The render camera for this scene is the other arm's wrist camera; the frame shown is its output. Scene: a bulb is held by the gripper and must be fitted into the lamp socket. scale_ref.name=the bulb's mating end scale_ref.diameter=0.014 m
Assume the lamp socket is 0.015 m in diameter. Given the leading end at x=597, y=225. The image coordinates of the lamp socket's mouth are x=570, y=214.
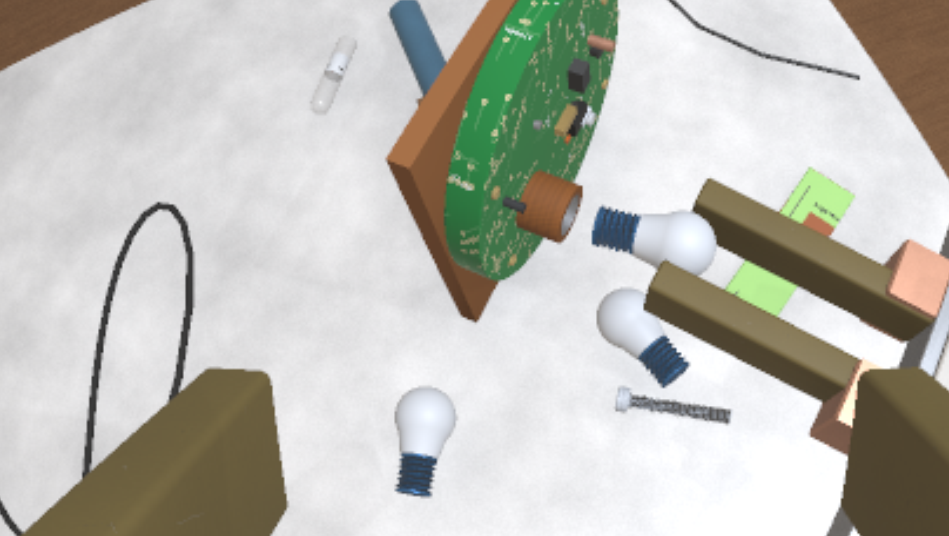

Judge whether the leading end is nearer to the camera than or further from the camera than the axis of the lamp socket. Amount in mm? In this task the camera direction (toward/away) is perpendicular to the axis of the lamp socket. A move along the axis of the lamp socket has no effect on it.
Can't tell exactly from this view: probably between 3.0 mm nearer and 13.0 mm further. A closer look or another angle would help.
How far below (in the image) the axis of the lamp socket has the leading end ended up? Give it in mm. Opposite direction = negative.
0.0
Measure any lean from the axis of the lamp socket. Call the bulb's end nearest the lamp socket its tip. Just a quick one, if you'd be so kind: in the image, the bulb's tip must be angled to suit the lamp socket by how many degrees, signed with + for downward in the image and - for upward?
-8°
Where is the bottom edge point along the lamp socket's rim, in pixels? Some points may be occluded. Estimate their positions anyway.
x=562, y=235
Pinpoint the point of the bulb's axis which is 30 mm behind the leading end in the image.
x=685, y=246
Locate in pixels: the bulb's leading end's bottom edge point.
x=592, y=245
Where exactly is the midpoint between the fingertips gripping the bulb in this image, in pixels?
x=675, y=243
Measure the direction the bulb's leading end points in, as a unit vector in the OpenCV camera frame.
[-0.95, -0.23, 0.23]
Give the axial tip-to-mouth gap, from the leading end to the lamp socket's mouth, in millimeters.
9.7 mm
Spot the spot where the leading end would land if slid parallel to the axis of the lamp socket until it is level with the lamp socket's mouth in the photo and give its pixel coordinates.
x=570, y=214
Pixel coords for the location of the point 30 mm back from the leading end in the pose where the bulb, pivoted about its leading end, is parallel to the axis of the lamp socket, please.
x=681, y=258
